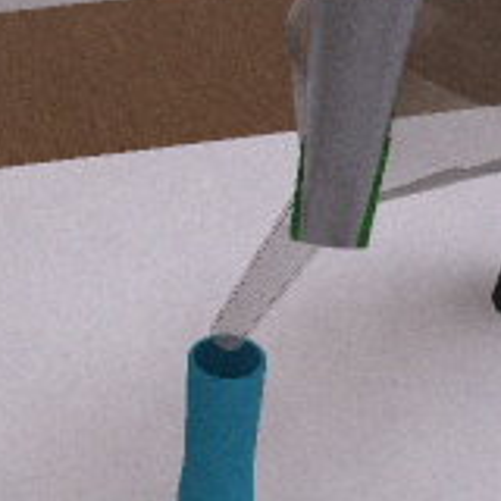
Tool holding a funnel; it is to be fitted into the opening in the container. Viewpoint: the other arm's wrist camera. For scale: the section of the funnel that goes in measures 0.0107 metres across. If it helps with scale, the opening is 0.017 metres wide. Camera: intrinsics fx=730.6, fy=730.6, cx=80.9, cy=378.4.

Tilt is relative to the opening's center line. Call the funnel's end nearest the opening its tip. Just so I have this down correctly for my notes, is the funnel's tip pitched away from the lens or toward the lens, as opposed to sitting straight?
Away

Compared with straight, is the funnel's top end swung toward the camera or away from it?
The top end is swung toward the camera.

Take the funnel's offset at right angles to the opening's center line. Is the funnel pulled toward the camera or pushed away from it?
pulled

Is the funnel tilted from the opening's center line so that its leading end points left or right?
left

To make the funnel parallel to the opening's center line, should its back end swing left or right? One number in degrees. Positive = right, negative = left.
-20
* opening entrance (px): (227, 356)
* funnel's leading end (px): (226, 334)
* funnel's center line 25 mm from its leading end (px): (273, 269)
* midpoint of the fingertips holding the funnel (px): (344, 178)
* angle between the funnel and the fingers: 25°
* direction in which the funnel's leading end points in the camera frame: [-0.22, 0.49, 0.84]
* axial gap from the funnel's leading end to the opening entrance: 12.1 mm
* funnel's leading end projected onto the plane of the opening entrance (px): (223, 373)
